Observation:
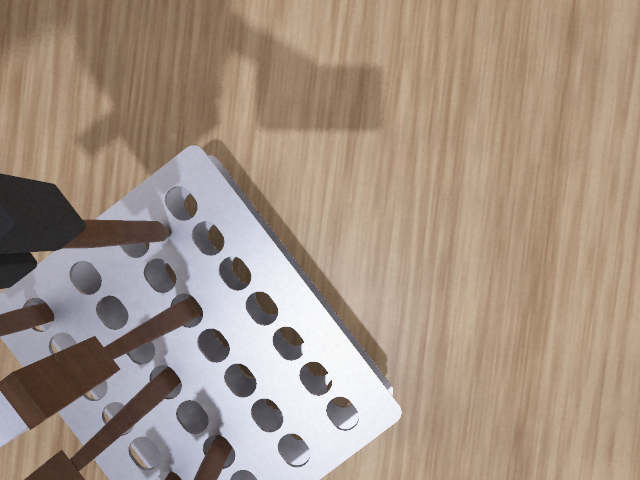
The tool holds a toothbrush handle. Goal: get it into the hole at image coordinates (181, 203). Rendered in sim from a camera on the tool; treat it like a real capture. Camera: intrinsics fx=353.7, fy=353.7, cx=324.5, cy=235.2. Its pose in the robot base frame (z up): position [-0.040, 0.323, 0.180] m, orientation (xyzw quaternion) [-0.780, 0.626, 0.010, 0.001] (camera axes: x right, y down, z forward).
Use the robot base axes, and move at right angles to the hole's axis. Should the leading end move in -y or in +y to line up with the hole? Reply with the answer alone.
-y

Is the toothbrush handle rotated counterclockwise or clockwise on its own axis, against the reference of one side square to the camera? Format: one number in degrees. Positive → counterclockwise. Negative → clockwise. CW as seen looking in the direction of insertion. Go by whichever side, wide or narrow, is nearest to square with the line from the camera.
36

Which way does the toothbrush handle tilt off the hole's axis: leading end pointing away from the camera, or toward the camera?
toward

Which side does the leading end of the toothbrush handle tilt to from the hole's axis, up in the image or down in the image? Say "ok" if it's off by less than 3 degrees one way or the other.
ok

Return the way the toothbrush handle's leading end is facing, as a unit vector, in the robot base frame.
[0.03, -0.03, -1.00]

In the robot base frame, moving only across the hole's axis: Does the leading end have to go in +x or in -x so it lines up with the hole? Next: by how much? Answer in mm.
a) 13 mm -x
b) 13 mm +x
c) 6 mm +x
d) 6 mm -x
b

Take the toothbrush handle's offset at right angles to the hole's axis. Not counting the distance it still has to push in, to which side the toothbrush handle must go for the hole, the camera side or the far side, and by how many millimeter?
To the camera side, 6 mm.

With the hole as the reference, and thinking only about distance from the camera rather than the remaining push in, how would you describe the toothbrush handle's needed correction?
Closer to the camera

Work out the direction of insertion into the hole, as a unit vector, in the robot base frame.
[0.00, 0.00, -1.00]

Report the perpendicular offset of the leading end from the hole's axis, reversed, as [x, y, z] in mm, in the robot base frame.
[12.7, -4.6, 0.0]

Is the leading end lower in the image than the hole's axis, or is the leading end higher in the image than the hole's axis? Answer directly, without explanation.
lower

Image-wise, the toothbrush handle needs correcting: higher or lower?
Higher

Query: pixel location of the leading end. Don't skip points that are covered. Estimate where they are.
(163, 231)

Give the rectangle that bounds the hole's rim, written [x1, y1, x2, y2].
[164, 186, 197, 220]

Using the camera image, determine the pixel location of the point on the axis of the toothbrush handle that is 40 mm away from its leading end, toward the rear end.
(96, 233)

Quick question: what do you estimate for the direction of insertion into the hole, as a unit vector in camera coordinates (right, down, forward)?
[0.02, -0.01, 1.00]

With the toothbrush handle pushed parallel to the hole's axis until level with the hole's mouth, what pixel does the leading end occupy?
(163, 231)

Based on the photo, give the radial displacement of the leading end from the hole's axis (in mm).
14 mm
